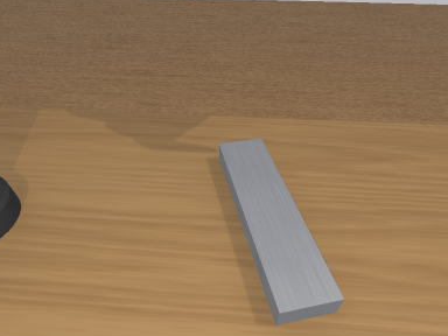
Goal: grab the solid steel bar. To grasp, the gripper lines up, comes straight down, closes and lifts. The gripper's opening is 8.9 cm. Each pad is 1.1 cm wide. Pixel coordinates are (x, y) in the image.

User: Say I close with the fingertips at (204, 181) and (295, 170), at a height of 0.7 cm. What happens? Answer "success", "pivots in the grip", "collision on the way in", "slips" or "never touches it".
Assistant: pivots in the grip
